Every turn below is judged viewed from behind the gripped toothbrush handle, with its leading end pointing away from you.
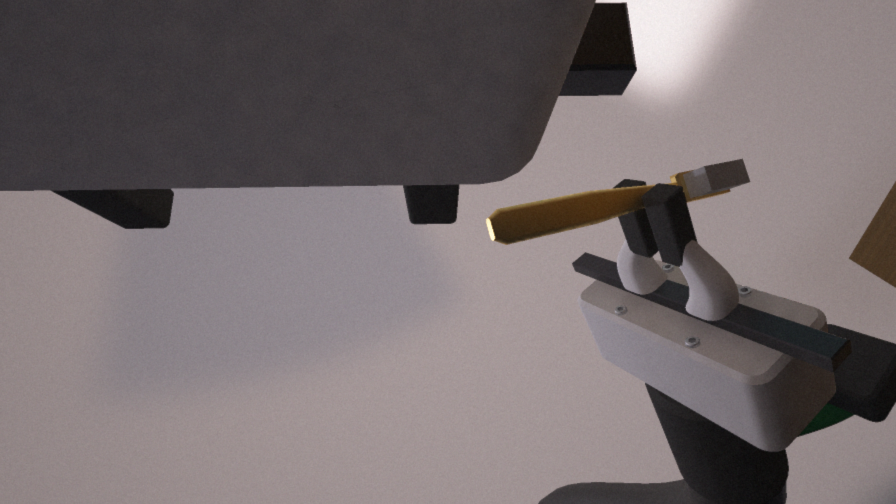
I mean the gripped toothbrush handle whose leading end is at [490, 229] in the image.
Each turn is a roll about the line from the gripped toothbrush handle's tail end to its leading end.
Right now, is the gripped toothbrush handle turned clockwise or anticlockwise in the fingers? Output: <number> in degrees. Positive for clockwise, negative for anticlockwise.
24.6
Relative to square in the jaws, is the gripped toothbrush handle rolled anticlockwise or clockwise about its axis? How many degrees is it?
Clockwise, 24.6 deg
